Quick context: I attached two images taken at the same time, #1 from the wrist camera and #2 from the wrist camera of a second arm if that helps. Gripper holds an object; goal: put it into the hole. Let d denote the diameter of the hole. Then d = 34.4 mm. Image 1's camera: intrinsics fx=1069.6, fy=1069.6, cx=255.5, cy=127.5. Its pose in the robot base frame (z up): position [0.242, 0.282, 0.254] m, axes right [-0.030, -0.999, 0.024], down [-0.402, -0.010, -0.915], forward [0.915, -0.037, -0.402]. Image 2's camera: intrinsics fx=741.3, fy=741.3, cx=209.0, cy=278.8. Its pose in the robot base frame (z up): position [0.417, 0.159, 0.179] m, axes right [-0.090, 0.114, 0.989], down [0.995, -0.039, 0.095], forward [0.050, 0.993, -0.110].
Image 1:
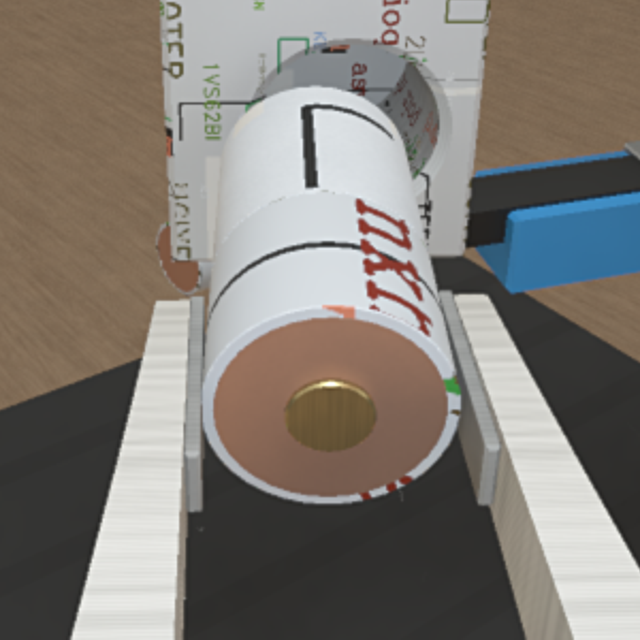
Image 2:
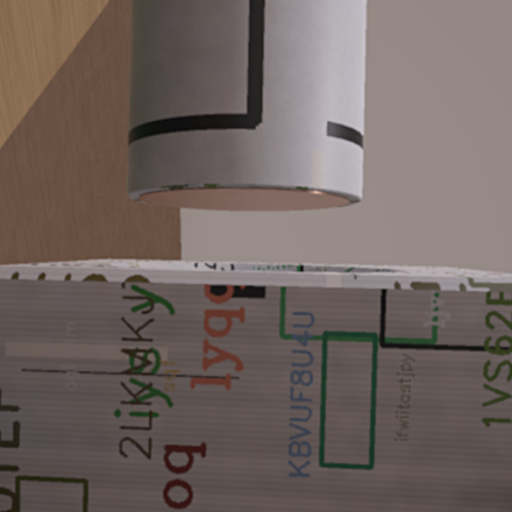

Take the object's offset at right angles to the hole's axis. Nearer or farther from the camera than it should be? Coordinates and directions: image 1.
farther
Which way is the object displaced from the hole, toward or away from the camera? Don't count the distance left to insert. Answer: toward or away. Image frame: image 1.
away
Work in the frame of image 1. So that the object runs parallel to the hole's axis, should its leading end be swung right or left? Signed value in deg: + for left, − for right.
2
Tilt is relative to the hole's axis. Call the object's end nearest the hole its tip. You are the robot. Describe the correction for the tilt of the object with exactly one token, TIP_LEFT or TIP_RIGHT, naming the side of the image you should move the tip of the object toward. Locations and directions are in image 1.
TIP_LEFT
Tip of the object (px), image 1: [313, 169]
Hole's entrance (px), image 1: [347, 135]
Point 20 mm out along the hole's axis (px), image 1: [360, 191]
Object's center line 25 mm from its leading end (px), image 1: [319, 250]
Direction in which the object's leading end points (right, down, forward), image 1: [0.01, -0.47, 0.88]
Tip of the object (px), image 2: [243, 201]
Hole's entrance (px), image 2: [254, 266]
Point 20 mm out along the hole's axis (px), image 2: [258, 115]
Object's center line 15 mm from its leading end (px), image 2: [245, 96]
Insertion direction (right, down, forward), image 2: [-0.02, 1.00, 0.04]
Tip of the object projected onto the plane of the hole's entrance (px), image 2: [242, 265]
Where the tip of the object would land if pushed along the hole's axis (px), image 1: [309, 145]
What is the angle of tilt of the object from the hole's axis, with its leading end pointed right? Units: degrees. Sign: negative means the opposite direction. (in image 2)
0
